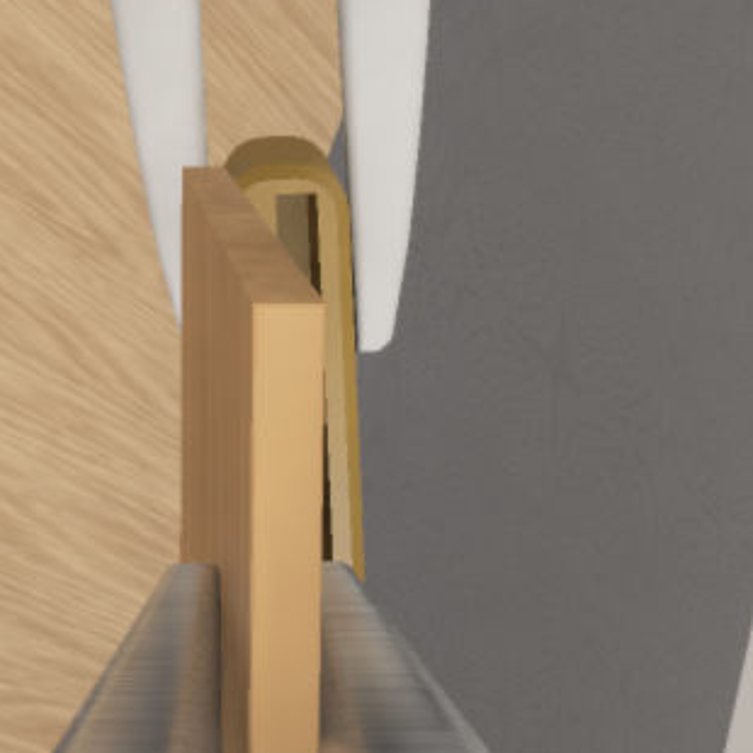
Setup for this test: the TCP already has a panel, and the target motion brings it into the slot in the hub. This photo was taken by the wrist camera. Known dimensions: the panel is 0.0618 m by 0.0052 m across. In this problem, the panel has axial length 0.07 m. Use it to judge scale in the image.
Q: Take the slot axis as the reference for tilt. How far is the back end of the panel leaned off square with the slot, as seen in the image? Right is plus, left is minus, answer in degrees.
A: 6°
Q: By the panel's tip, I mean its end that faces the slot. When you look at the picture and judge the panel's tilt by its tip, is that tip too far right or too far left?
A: The tip is too far left.
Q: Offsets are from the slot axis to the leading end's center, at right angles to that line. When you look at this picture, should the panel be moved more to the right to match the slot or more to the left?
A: right
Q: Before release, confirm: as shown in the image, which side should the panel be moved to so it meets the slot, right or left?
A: Right
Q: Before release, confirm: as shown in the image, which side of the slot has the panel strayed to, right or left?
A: Left
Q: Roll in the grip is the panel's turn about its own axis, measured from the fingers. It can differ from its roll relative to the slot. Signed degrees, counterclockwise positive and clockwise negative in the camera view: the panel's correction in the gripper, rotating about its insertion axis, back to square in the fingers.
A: 3°
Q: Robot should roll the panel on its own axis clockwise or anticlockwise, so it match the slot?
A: anticlockwise
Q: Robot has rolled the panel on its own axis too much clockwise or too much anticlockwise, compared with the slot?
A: clockwise
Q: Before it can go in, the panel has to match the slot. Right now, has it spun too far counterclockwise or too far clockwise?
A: clockwise
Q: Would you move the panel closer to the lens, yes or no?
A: No
